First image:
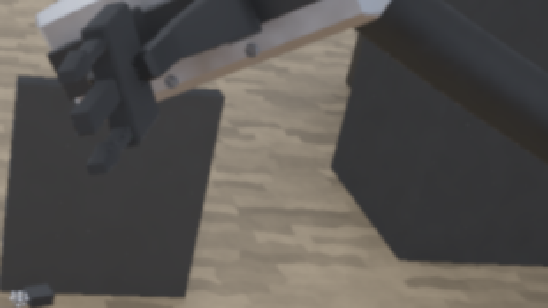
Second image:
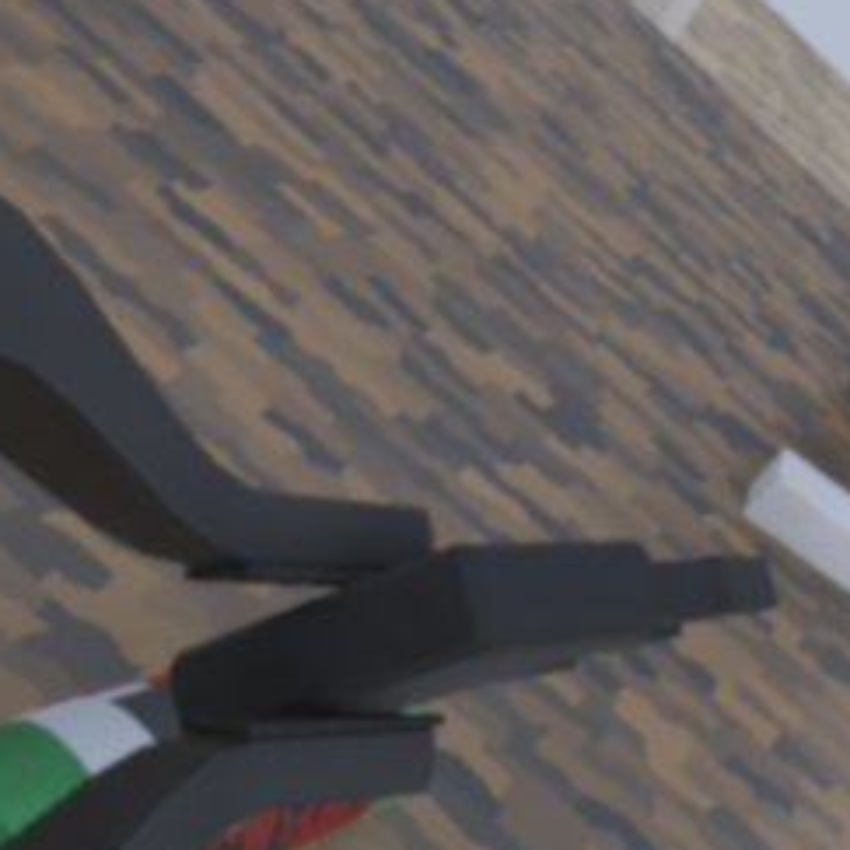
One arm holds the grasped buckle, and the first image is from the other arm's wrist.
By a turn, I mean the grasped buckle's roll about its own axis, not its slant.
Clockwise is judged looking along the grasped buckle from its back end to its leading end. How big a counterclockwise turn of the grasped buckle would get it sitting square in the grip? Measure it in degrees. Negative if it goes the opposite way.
-13
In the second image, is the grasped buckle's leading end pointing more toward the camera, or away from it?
away
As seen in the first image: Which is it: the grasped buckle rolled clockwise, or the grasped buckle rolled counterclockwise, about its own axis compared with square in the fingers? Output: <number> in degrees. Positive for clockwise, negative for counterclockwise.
13
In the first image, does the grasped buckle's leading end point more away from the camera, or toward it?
toward
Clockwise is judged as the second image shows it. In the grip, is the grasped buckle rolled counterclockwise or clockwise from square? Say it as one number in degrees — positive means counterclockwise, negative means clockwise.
13
